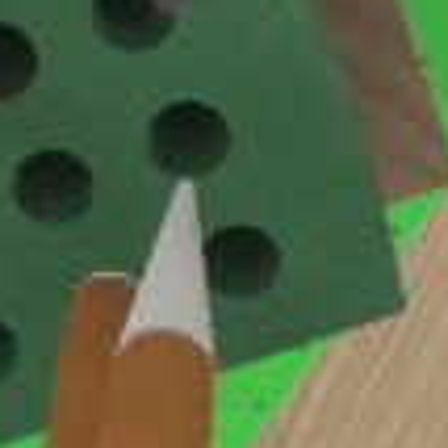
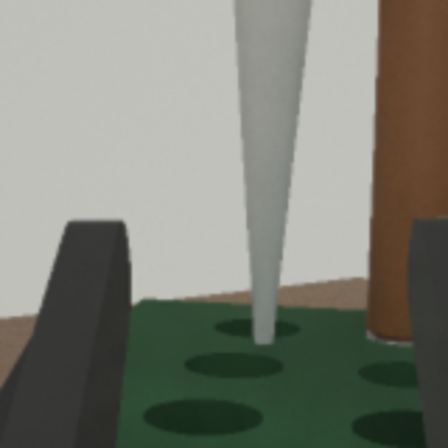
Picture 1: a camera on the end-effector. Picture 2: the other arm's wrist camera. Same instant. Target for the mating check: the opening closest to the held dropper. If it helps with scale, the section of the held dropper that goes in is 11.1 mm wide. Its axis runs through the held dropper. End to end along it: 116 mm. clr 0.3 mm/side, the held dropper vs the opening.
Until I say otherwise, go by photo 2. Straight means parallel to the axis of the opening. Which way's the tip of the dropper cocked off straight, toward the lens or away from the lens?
Away

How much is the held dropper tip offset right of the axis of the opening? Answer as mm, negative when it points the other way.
3

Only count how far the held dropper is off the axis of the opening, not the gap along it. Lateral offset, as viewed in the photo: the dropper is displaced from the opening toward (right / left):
Right

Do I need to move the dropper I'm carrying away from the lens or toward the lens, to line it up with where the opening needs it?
I need to move it toward the lens.
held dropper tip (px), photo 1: x=185, y=187
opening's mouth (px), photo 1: x=188, y=140
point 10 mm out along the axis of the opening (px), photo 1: x=186, y=171
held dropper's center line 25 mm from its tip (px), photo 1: x=176, y=263
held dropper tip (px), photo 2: x=263, y=341
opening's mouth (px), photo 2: x=234, y=365
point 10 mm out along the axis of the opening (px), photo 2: x=236, y=279
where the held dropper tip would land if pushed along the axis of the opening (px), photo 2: x=263, y=354
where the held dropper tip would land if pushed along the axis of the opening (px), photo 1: x=185, y=182

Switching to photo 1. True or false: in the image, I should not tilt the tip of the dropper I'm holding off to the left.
False
